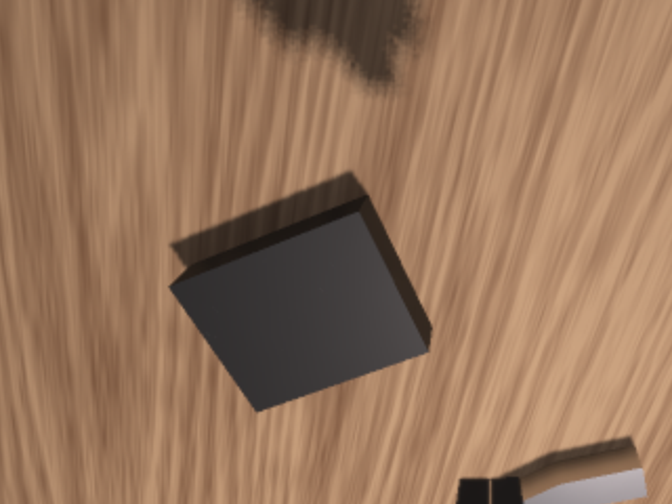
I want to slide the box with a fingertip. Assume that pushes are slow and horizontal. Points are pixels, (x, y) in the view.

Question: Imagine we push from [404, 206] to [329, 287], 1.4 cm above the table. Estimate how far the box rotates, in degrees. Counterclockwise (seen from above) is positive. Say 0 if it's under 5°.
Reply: 0
